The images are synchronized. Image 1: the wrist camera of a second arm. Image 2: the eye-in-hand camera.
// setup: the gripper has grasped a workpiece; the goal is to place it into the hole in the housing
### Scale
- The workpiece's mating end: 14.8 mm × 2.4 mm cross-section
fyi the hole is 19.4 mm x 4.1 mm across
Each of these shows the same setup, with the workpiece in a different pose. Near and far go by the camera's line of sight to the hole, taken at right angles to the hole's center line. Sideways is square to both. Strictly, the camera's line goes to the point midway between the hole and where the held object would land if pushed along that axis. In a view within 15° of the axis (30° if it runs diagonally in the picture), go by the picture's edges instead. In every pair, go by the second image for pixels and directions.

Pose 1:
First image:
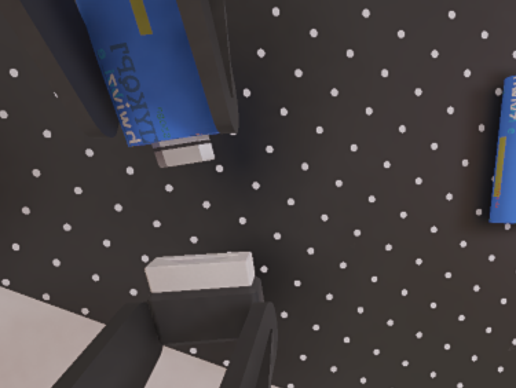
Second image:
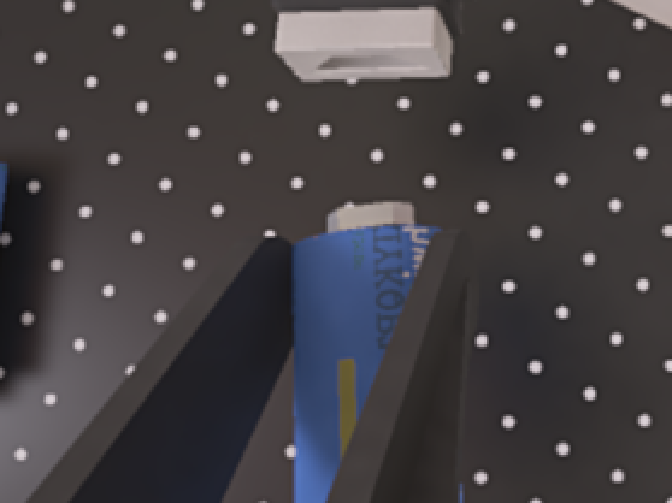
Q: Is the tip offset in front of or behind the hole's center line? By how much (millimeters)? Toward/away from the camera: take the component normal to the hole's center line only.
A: Behind, 5.6 mm
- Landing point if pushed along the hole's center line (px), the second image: (378, 82)

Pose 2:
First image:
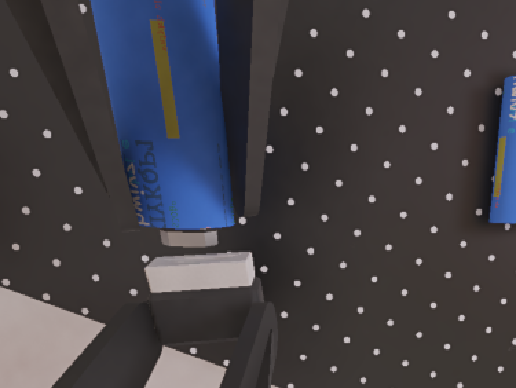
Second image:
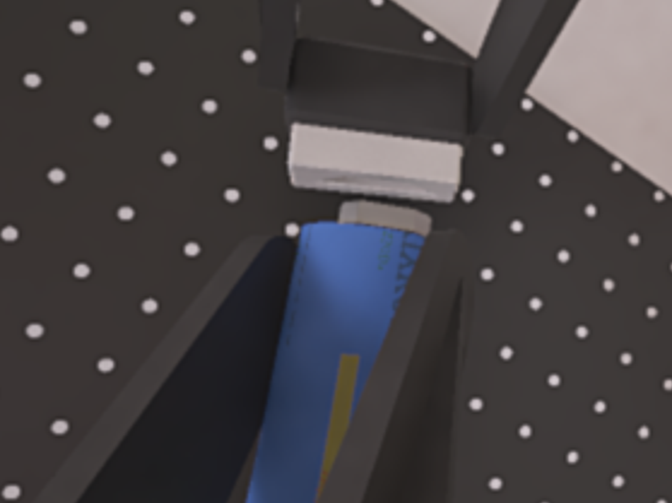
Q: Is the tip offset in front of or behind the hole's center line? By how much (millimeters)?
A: Behind, 0.3 mm
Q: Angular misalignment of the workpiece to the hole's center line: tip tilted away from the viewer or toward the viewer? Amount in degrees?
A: 0 deg
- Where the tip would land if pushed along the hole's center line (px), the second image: (389, 186)

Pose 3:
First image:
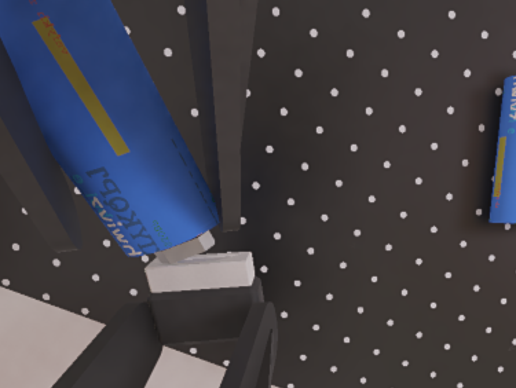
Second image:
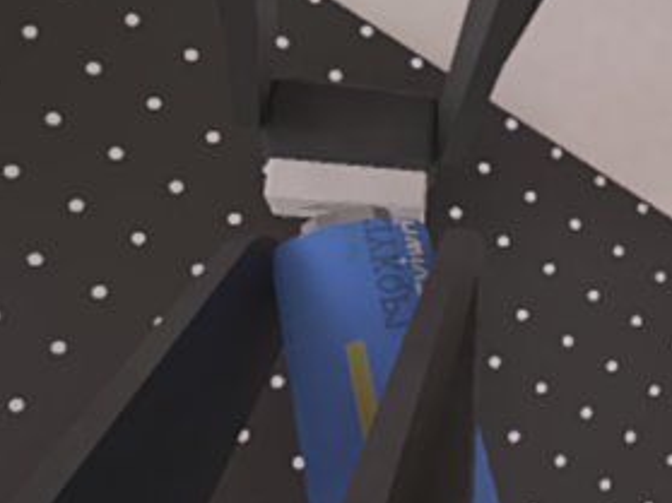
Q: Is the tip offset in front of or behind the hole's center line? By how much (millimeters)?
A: In front, 9.0 mm
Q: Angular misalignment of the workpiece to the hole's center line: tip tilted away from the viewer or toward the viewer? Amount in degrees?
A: Away, 14 deg
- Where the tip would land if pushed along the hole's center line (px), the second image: (346, 194)

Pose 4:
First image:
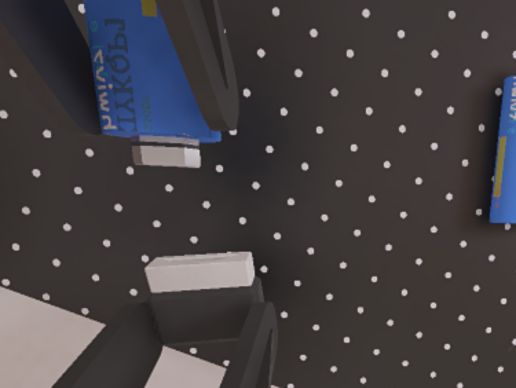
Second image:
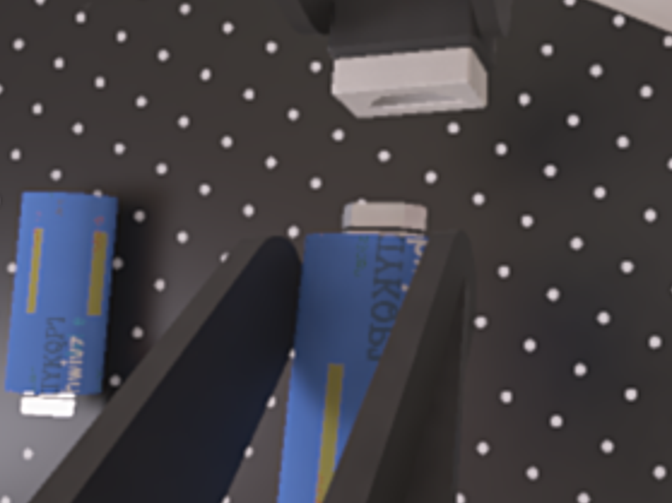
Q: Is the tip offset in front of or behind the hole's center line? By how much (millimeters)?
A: In front, 8.5 mm
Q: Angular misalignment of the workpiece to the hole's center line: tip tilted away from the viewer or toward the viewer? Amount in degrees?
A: Toward, 10 deg
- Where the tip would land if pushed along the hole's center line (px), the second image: (392, 75)
